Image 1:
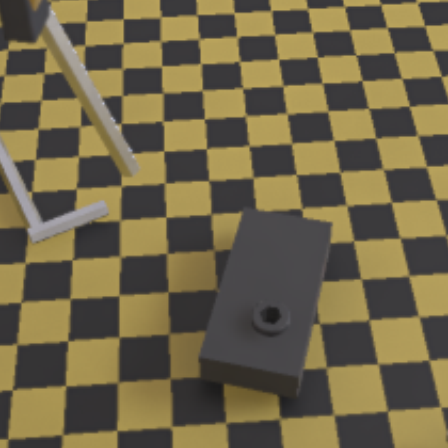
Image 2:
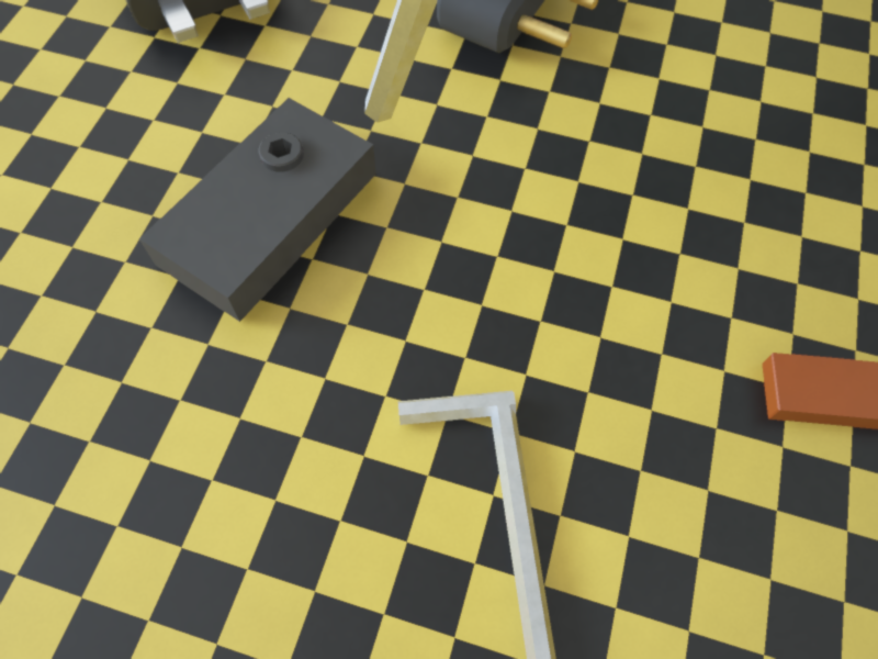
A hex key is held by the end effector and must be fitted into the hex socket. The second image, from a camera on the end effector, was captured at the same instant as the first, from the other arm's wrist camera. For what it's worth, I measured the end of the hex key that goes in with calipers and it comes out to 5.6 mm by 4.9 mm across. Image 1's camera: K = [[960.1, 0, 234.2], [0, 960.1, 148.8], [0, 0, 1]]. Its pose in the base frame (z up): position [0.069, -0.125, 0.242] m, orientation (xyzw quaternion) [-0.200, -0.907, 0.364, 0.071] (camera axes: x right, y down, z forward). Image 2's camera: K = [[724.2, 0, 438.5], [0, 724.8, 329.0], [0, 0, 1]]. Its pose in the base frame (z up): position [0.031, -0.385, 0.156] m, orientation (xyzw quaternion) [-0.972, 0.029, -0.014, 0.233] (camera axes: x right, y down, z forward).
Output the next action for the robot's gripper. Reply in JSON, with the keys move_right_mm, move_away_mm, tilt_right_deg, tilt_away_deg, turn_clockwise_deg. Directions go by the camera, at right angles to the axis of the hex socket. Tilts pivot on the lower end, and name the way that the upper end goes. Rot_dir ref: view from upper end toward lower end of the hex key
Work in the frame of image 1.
{"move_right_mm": 35.1, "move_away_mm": -18.9, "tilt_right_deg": 17, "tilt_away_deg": -5, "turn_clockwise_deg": 3}
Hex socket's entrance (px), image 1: (270, 315)
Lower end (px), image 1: (131, 171)
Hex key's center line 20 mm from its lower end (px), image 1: (99, 115)
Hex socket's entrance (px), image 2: (280, 147)
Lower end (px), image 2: (378, 110)
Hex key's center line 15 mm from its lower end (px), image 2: (396, 58)
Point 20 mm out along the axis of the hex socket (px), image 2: (263, 87)
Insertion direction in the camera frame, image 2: [-0.01, 0.45, 0.89]
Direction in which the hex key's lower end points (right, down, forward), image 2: [-0.27, 0.28, 0.92]
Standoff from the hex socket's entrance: 43 mm
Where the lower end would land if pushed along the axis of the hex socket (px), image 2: (389, 243)
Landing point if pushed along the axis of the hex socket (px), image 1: (144, 269)
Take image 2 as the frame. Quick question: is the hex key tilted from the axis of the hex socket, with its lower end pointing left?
Yes
